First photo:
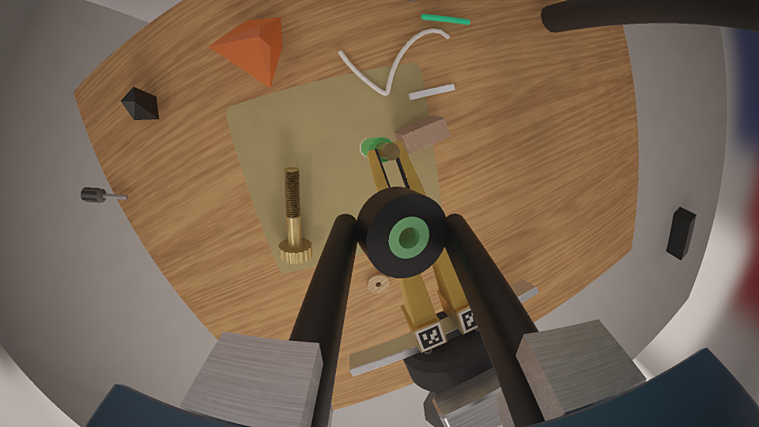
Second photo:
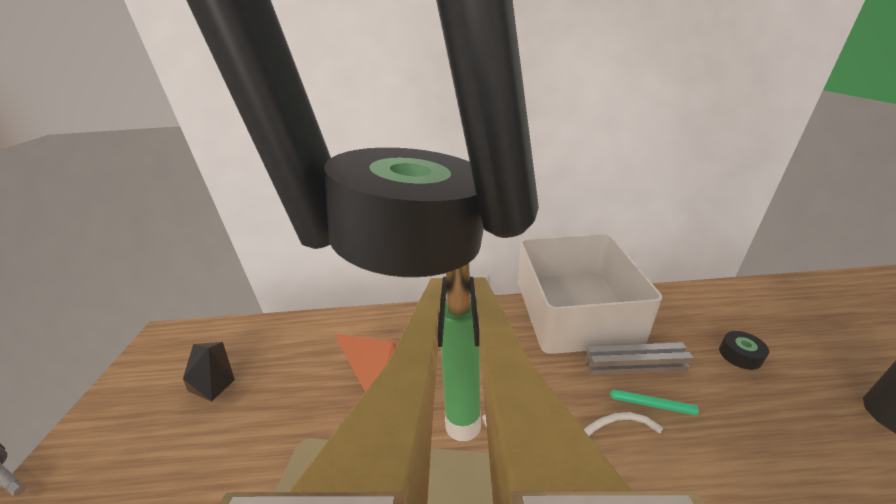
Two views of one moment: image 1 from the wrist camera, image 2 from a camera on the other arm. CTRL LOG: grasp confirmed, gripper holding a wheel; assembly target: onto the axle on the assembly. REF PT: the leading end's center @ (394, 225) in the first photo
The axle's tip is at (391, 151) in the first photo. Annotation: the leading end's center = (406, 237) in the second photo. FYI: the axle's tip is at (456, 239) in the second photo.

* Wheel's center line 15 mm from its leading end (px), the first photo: (406, 236)
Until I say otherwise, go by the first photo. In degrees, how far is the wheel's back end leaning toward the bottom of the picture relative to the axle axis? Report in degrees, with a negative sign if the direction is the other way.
1.4
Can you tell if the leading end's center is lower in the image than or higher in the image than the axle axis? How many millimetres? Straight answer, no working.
Lower, 34 mm
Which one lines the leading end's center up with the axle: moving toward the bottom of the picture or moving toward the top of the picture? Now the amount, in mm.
Up, 34 mm
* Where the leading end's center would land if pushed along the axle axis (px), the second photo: (411, 286)
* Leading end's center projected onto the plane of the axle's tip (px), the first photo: (388, 217)
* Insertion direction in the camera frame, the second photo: [0.04, 0.90, 0.43]
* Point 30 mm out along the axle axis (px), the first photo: (406, 154)
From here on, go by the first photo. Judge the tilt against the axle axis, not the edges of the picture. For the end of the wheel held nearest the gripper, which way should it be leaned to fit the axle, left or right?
left
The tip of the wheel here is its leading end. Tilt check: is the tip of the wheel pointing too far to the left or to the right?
left
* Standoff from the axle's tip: 14 mm
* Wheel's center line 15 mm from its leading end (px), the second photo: (410, 180)
